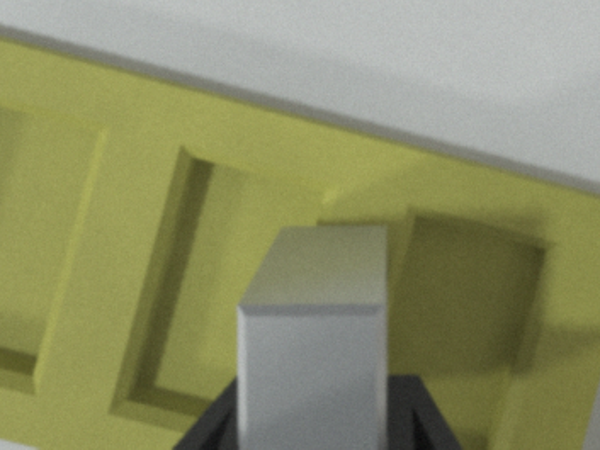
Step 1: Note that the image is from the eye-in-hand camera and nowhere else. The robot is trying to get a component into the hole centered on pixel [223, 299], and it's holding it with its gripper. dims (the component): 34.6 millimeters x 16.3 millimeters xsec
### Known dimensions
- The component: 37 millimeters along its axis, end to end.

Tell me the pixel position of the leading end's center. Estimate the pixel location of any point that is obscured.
(335, 333)
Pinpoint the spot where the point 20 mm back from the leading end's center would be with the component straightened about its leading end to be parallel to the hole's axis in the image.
(330, 390)
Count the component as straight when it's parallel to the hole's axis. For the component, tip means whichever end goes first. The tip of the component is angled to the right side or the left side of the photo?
It is angled to the right side.
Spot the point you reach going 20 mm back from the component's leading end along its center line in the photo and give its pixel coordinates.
(325, 391)
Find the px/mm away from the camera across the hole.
6.4
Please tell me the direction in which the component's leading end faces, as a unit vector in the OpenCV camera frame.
[0.01, -0.01, 1.00]
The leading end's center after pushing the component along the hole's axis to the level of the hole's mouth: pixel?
(335, 332)
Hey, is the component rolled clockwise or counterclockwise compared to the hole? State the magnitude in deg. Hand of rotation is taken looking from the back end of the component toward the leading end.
15.7° counterclockwise
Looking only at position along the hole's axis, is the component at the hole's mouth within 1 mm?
Yes
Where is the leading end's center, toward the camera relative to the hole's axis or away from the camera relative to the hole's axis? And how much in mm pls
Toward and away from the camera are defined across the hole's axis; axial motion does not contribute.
0.2 mm away
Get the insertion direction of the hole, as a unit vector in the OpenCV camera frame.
[-0.03, 0.00, 1.00]
